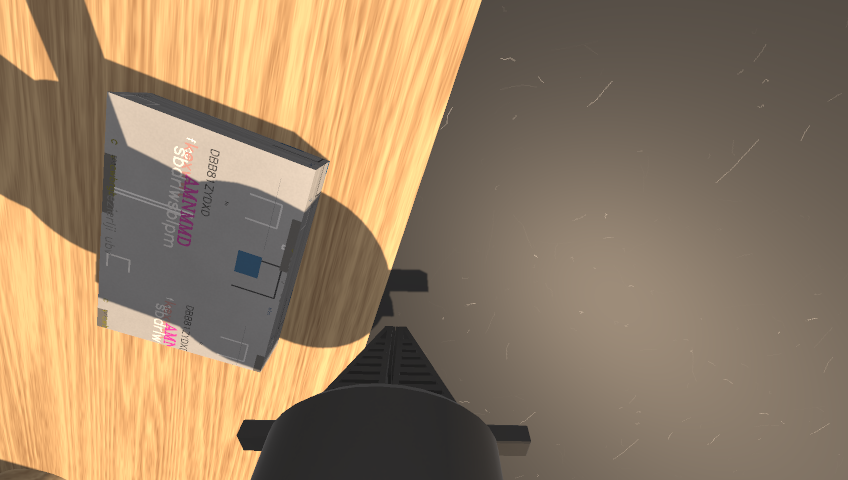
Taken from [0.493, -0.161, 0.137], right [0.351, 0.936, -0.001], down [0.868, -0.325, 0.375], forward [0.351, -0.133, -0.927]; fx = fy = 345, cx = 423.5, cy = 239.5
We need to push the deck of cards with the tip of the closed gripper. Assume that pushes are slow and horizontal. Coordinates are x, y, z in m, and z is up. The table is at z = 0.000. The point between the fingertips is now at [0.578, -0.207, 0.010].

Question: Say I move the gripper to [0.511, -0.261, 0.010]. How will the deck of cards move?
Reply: It slides along with almost no turn.
